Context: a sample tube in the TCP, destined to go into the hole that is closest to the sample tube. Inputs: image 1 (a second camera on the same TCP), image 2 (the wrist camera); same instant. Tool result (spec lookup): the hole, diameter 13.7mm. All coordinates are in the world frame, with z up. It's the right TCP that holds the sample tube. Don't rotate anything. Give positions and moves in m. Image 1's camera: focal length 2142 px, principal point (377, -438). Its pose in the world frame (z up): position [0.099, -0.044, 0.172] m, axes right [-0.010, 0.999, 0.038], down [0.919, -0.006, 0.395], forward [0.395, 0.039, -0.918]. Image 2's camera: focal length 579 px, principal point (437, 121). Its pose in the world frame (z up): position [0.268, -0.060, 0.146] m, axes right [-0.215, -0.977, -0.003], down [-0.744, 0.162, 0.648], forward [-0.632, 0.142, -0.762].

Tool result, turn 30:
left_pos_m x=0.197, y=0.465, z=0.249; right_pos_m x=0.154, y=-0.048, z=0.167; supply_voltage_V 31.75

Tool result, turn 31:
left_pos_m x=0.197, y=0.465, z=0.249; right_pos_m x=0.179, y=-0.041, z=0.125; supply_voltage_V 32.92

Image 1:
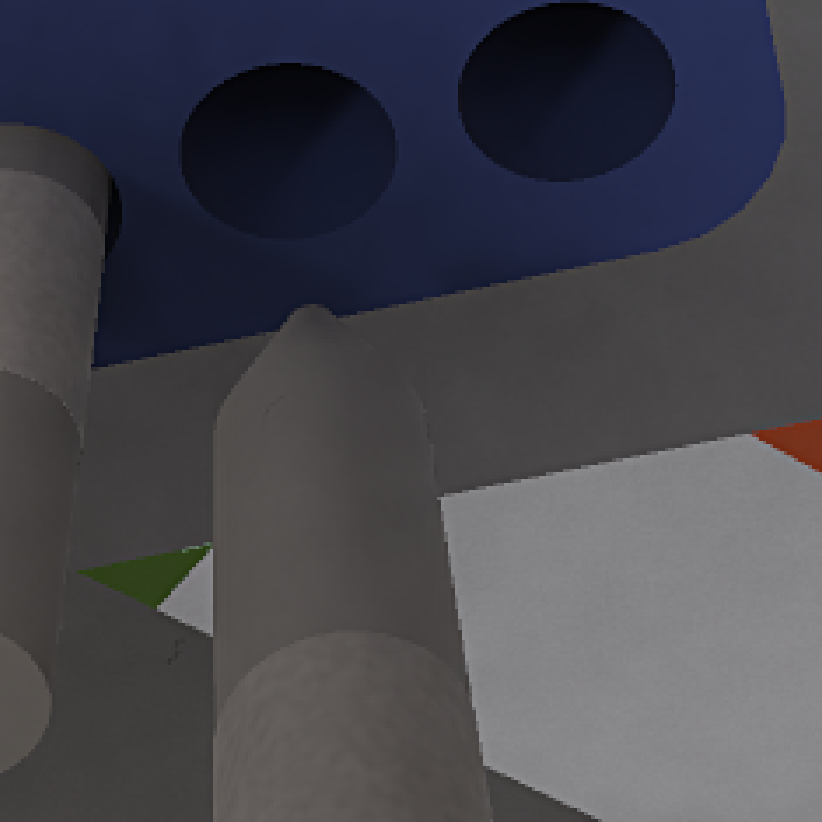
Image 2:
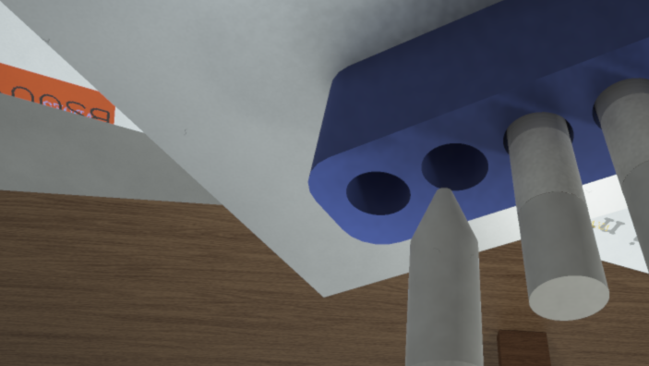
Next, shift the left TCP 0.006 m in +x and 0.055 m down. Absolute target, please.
x=0.203, y=0.465, z=0.194
